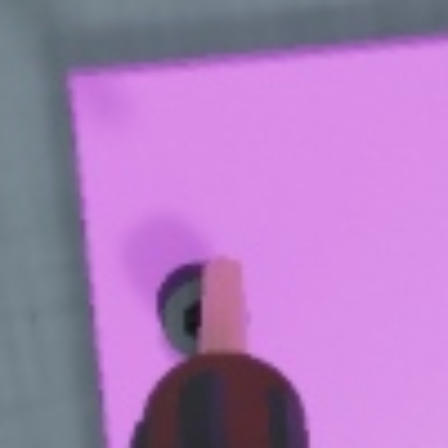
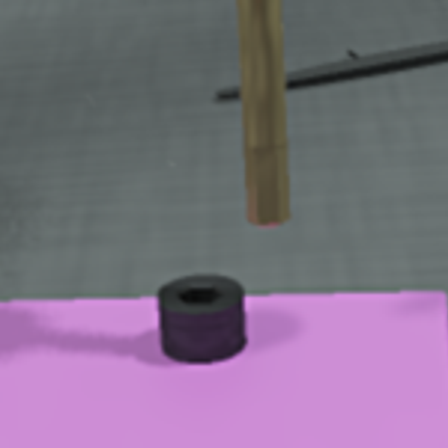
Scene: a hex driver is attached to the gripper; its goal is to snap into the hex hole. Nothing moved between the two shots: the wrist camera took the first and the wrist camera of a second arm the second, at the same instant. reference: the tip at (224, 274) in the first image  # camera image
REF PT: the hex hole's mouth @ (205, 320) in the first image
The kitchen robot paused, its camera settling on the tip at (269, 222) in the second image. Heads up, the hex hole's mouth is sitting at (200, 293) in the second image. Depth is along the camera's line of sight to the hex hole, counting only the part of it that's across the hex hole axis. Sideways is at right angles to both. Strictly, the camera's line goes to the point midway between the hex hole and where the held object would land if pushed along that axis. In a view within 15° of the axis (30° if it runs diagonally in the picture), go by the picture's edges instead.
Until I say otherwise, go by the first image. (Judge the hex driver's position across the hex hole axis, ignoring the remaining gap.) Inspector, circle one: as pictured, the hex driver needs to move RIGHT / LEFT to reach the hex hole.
Left
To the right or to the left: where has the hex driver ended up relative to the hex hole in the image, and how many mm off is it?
To the right, 4.5 mm
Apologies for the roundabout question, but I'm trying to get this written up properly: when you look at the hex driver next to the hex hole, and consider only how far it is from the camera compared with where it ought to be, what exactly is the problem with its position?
It's too close to the camera
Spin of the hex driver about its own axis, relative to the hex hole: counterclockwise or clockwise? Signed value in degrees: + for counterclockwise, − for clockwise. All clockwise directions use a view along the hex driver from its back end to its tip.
+3
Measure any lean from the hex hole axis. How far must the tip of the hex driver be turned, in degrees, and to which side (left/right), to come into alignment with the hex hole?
8 degrees, left
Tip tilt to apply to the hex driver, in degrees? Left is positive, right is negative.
+8°
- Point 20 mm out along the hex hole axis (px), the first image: (228, 373)
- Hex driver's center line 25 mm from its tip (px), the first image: (224, 347)
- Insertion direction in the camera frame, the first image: [-0.15, -0.39, 0.91]
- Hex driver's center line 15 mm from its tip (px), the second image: (263, 101)
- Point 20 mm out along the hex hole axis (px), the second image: (189, 147)
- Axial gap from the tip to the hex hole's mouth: 10.4 mm
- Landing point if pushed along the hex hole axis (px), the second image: (272, 297)
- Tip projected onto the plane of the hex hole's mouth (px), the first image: (211, 250)
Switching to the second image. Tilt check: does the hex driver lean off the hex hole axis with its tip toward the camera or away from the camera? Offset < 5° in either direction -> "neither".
Toward
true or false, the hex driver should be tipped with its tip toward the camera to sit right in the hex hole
false
